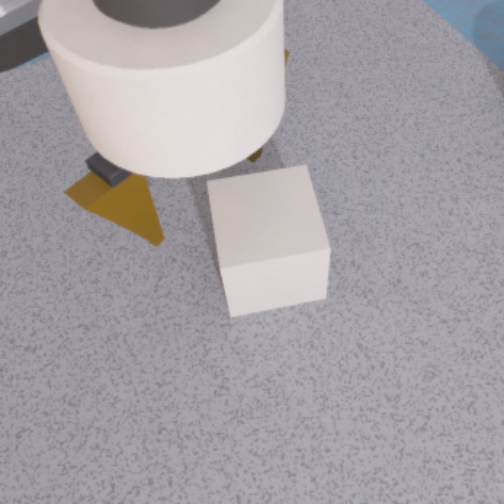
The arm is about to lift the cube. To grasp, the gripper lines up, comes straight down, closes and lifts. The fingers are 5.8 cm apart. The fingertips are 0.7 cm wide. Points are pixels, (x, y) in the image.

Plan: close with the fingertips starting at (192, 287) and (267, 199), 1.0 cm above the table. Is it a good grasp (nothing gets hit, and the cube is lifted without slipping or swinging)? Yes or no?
No
